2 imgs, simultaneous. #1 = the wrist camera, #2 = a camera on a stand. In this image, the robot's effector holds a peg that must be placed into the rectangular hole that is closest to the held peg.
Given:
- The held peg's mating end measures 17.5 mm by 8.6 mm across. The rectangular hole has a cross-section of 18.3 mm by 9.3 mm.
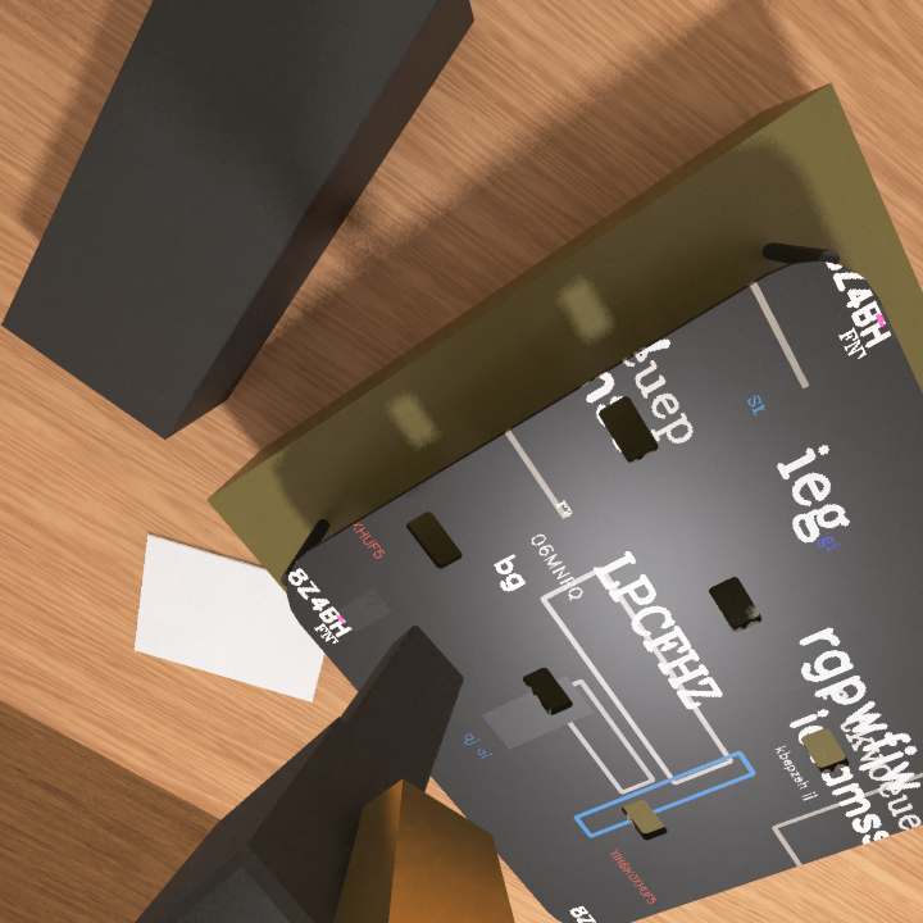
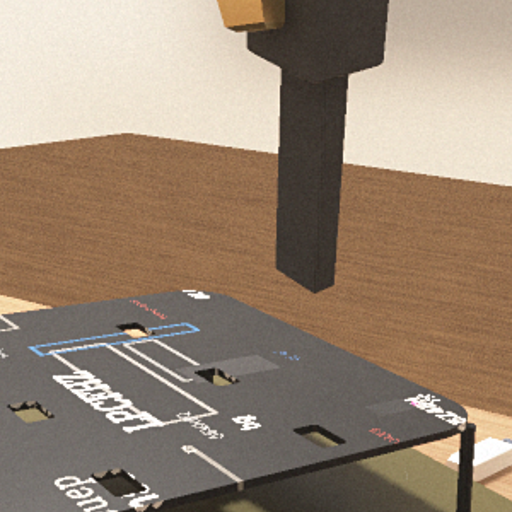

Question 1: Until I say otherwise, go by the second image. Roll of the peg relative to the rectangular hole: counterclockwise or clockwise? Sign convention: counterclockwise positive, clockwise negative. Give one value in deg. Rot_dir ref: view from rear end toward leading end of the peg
11

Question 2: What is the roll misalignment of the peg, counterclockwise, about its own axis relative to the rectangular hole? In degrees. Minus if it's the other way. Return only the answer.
11

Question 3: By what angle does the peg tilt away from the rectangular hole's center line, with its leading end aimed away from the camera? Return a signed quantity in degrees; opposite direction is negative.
17

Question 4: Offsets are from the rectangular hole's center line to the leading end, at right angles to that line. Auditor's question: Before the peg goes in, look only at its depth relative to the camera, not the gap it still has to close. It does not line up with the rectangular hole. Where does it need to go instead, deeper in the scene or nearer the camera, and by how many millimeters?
Nearer the camera, 6.8 mm

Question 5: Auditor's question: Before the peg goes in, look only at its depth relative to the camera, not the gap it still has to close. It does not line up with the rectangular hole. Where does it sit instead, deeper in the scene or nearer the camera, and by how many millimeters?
Deeper in the scene, 6.8 mm

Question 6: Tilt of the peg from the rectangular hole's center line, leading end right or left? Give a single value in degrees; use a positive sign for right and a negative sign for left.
-3

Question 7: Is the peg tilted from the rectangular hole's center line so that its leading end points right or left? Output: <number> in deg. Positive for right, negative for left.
-3

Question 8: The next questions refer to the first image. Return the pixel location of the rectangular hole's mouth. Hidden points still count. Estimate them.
(434, 540)

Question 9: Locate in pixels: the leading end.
(428, 661)

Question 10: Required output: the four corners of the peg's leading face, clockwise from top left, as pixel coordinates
(393, 645), (416, 625), (462, 678), (439, 697)

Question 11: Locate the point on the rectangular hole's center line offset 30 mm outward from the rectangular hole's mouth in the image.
(419, 596)

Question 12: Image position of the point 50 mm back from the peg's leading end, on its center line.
(366, 779)

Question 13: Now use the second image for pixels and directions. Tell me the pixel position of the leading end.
(304, 277)

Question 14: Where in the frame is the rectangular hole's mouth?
(319, 435)

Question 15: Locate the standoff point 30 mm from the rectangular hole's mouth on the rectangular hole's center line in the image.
(318, 340)

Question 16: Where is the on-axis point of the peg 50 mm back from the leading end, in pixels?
(312, 111)

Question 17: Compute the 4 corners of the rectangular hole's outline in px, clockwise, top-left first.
(290, 429), (316, 423), (348, 442), (322, 448)

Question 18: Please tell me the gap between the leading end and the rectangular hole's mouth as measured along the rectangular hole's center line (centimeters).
4.70 cm

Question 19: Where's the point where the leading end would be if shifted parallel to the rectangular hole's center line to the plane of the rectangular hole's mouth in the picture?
(306, 427)

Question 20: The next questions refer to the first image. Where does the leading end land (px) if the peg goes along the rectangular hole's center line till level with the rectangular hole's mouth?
(448, 560)
